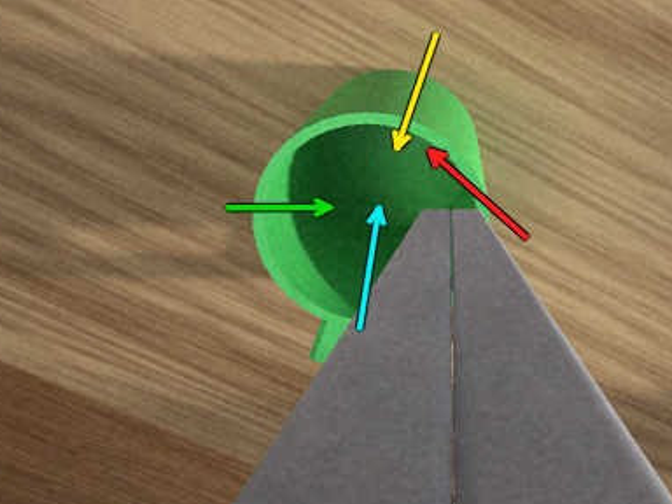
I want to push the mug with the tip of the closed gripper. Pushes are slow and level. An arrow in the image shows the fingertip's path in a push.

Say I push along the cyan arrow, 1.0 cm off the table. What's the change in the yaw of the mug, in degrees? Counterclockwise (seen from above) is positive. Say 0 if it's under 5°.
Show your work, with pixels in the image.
The push goes from (359, 328) to (378, 208).
In the image, it goes mostly up.
The center of mass is at (381, 192). Projected to the push's height, it's at (387, 172).
The push's line passes through the center of mass.
Pushing up, through the center of mass, slides it with almost no turn.
Answer: 0
